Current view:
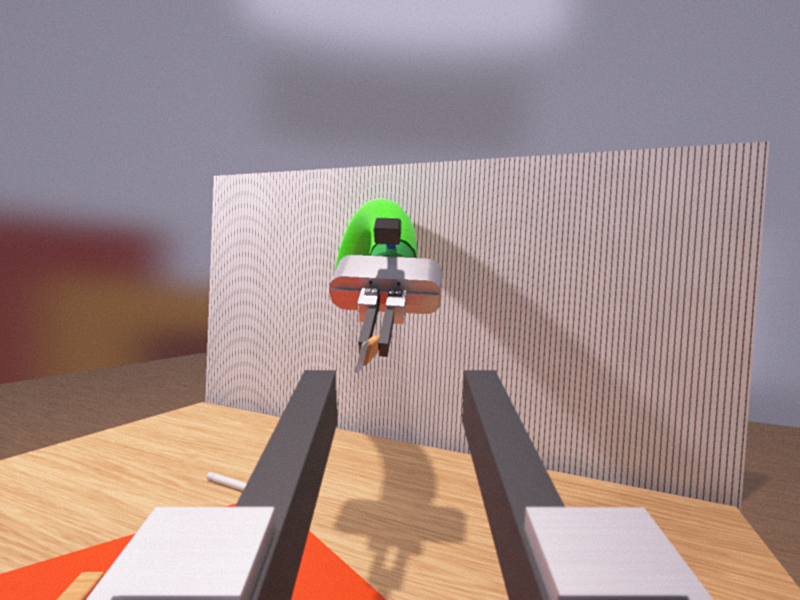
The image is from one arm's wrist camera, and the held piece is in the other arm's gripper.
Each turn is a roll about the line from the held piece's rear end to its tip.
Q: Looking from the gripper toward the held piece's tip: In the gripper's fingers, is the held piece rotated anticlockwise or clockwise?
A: anticlockwise
